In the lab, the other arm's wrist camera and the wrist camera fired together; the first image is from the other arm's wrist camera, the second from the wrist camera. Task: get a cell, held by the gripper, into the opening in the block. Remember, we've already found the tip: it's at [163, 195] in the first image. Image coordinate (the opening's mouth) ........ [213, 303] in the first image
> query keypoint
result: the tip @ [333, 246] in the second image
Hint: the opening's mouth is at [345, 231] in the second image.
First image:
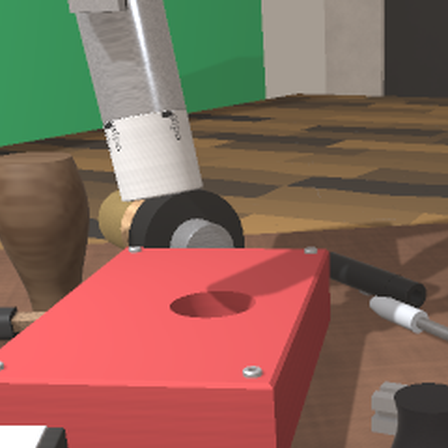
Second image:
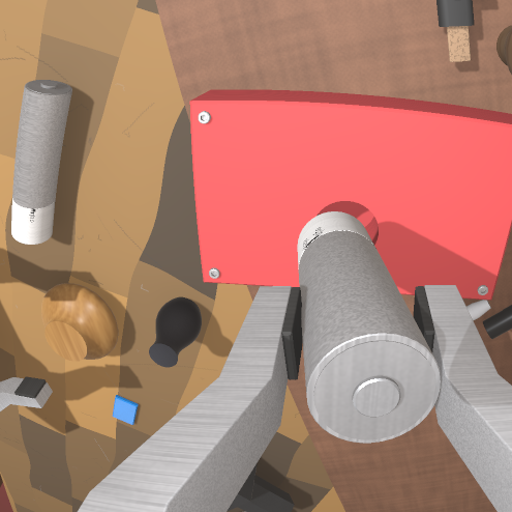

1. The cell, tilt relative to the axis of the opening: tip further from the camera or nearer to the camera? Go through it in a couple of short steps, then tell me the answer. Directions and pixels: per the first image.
If it were straight, the cell would be seen about 79° from end-on
It's seen about 89° from end-on
Its rear end leans 89 - 79 = 10° further from the camera, so its tip points nearer to the camera
So: nearer
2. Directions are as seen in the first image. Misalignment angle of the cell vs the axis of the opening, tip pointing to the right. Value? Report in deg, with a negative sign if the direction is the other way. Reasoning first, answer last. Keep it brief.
Tip at [163, 195]
30 mm back along its center line: [134, 70]
If it were straight, that would be at [149, 68]
The difference has a component of 15.9 px to the left
At about 4.18 px/mm, that's 15.9 / 4.18 = 3.8 mm
Its rear end leans asin(3.8 / 30) = 7° that way, so its tip points to the right
So: 7
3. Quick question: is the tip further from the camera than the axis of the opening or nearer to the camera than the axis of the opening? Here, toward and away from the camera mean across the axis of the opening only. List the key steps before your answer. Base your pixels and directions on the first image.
The first image: tip at [163, 195], opening at [213, 303]
The second image: tip at [333, 246], opening at [345, 231]
Let g be the gap along the axis, d the offset away from the first image's camera, and s the offset to the right in the first image
s ≈ -10.3 mm
In the first image it looks 28.3 mm out along the axis: 0.95 g + 0.3 d + 0.01 s = 28.3
In the second image it looks -3.2 mm across the axis (right is positive): 0.97 d + 0.25 s = -3.2
Solving: g = 30.1 mm, d = -0.6 mm
So: nearer
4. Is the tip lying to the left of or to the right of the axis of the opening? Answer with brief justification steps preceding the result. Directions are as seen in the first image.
Tip at [163, 195], opening at [213, 303]
Gap along the axis ≈ 30.0 mm
Pushed straight in, it lands at [175, 307]
Its miss has a component of 37.6 px to the left
Scale that way ≈ 3.66 px/mm
Offset = 37.6 / 3.66 = 10.3 mm
So: left
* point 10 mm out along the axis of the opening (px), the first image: [209, 268]
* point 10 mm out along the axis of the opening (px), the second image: [344, 244]
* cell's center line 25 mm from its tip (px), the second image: [343, 279]
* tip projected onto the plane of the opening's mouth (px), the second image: [337, 206]
